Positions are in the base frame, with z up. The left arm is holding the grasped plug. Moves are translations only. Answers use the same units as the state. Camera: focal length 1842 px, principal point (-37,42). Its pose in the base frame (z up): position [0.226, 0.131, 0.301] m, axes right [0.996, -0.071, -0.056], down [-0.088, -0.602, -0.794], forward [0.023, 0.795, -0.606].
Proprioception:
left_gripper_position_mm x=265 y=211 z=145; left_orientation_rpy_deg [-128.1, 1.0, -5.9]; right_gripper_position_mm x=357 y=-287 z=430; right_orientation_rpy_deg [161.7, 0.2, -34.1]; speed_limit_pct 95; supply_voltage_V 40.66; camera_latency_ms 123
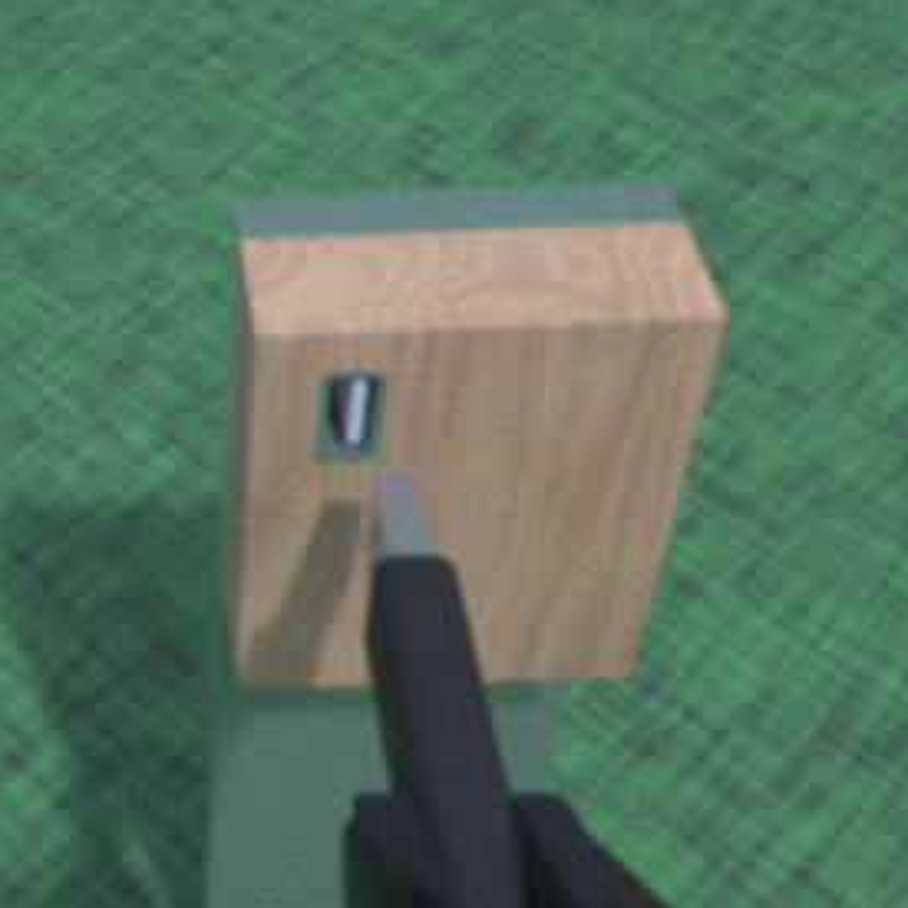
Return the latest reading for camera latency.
123 ms
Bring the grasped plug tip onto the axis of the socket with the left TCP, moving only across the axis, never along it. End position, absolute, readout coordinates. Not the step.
x=262 y=211 z=150
